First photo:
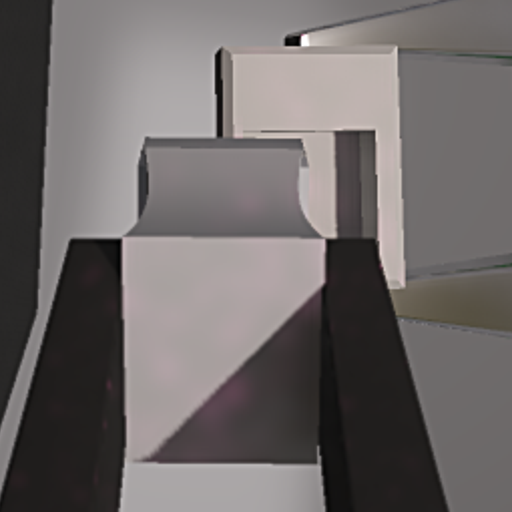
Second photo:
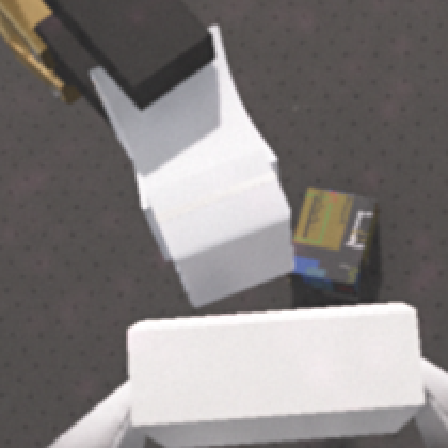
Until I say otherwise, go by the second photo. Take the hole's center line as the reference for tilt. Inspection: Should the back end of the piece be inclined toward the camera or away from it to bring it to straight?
The back end should be inclined 7° toward the camera.
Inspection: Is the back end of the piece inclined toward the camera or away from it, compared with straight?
The back end is inclined 7° away from the camera.
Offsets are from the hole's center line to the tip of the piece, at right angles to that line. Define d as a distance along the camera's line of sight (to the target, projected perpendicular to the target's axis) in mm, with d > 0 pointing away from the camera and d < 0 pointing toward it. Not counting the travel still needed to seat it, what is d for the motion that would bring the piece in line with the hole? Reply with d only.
-19.4
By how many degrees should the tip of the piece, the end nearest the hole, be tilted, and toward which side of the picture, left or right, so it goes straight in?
17° to the left
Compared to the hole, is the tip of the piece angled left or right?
Right.
